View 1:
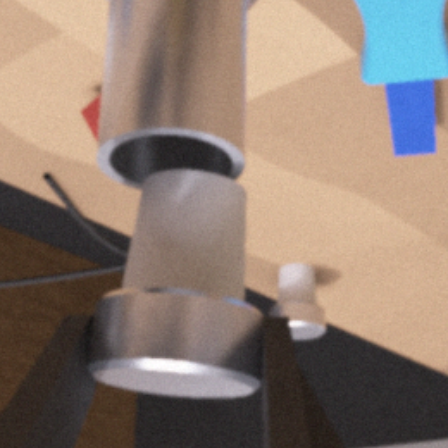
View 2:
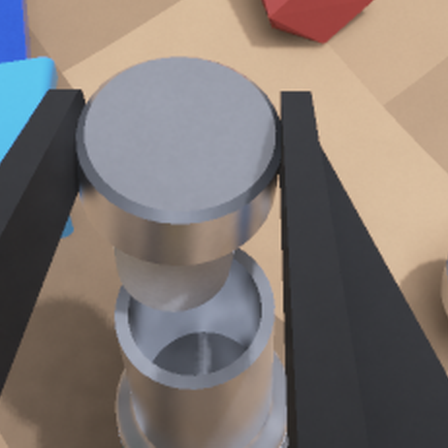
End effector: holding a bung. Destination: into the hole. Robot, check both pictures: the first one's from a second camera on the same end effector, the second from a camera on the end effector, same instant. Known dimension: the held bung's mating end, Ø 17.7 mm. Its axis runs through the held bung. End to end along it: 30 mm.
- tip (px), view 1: (195, 189)
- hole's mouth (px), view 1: (171, 163)
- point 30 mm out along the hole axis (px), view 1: (162, 365)
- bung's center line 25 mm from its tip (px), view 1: (177, 351)
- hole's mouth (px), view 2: (195, 309)
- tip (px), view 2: (174, 259)
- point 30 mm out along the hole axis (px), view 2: (184, 198)
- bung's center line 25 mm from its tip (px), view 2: (179, 152)
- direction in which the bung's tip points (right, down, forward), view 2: [-0.10, 0.70, 0.71]
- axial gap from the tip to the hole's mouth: 1.0 mm
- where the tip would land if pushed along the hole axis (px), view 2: (174, 262)
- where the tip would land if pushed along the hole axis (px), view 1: (195, 184)

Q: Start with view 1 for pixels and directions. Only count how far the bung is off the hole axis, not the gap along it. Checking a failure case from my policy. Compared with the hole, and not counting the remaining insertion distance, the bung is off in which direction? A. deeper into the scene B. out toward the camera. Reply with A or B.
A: A

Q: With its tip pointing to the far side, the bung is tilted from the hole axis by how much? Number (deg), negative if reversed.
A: -4

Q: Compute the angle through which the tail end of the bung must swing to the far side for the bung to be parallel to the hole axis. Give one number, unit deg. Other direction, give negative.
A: -4

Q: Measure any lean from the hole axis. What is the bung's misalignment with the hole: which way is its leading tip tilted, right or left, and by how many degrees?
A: Right, 4 degrees

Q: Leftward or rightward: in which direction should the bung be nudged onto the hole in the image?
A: Leftward

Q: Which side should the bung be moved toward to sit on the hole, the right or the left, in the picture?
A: left

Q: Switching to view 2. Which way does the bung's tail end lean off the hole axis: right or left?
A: right

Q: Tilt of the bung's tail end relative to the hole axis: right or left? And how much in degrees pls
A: right, 5°
